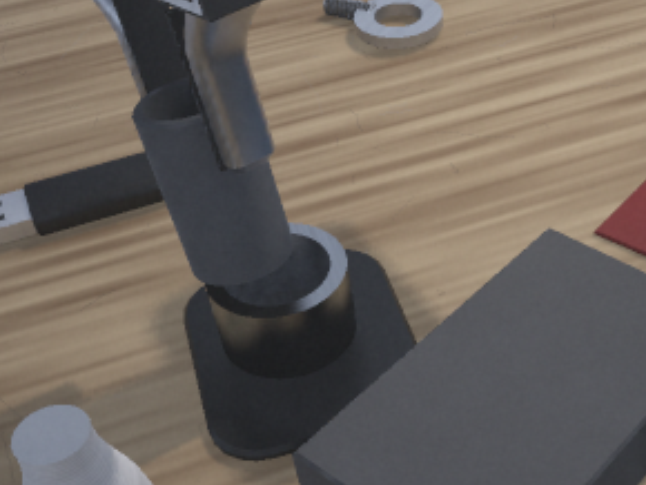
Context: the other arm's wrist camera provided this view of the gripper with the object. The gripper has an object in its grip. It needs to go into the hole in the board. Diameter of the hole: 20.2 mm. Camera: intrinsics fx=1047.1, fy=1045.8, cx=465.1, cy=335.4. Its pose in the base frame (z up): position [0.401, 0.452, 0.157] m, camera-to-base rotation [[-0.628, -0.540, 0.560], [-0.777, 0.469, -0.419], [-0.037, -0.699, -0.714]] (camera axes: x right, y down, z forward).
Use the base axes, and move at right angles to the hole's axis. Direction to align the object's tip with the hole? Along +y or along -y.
-y
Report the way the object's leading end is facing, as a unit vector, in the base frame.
[-0.17, -0.02, -0.99]
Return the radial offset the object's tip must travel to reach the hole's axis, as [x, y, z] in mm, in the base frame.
[-2.2, -4.7, 0.0]
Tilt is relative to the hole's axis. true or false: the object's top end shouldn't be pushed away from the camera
true
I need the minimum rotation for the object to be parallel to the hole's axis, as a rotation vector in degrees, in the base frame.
[1, -10, 0]
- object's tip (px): (242, 254)
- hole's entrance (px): (275, 268)
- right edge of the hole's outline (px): (329, 256)
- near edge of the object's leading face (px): (248, 282)
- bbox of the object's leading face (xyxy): [191, 226, 293, 285]
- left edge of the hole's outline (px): (221, 280)
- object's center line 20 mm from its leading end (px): (208, 157)
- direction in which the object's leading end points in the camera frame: [0.16, 0.77, 0.61]
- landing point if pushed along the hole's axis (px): (247, 273)
